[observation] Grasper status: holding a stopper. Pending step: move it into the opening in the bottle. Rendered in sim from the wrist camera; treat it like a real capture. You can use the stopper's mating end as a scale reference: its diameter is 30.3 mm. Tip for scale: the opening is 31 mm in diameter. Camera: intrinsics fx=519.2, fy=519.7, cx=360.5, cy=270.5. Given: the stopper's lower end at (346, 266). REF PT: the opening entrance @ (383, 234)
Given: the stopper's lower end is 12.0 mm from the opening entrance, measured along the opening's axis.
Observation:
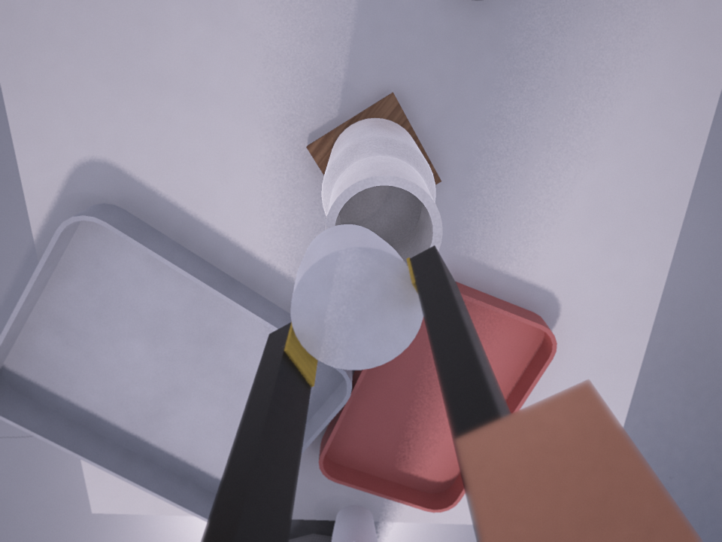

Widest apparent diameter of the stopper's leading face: 88 px
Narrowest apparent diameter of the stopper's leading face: 82 px
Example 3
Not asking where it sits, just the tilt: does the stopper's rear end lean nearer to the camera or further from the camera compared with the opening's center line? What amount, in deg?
3 degrees nearer
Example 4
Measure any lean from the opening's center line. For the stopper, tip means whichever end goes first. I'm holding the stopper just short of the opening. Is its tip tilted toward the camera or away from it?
Away from the camera.
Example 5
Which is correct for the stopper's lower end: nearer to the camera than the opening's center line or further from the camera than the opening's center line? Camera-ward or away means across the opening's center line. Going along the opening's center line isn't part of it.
Further
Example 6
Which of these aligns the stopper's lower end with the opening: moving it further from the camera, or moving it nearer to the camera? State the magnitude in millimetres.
6 mm nearer
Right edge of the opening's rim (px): (432, 232)
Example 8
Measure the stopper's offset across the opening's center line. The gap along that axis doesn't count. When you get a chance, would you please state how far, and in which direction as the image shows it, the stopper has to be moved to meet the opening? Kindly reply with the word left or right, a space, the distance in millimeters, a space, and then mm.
right 11 mm
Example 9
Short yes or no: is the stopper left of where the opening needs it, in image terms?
Yes
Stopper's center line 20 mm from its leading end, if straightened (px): (345, 295)
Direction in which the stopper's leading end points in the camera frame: [-0.11, -0.34, 0.93]
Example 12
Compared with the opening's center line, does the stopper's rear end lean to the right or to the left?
Right
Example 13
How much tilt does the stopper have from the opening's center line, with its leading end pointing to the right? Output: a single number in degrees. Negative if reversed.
-6
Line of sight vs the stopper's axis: 20 degrees
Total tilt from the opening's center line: 7 degrees
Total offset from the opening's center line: 13 mm
